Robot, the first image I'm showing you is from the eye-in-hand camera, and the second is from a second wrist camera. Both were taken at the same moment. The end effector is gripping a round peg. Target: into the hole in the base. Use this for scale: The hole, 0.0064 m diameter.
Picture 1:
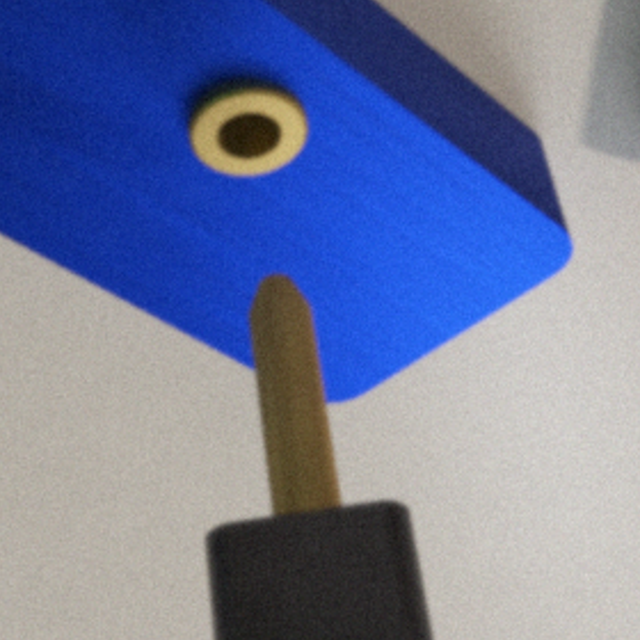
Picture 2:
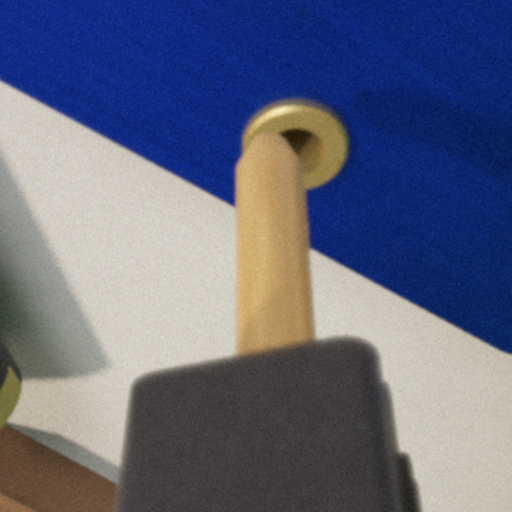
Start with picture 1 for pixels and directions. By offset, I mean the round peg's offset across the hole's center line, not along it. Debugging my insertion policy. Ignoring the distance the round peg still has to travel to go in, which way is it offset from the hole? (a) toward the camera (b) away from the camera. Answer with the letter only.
b

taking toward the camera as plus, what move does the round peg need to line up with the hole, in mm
+9.5 mm

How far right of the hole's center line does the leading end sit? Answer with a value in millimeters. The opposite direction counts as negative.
0.6

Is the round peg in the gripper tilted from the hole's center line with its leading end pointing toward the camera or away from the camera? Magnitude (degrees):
2 degrees away

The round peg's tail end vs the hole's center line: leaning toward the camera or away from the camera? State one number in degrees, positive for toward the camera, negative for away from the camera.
2
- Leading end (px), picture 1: (275, 285)
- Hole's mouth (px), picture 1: (249, 136)
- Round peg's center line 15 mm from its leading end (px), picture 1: (293, 408)
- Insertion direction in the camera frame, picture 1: [-0.14, -0.78, 0.61]
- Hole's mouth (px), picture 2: (295, 152)
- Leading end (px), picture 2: (268, 147)
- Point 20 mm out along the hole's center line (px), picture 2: (303, 284)
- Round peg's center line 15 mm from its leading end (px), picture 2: (273, 264)
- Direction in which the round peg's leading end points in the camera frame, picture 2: [-0.02, -0.69, 0.72]
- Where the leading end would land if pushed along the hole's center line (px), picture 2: (267, 81)
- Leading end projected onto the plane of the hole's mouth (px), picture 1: (264, 202)

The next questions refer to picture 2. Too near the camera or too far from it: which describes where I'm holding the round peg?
Too near the camera.

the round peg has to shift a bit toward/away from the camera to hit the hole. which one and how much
away, 9.1 mm
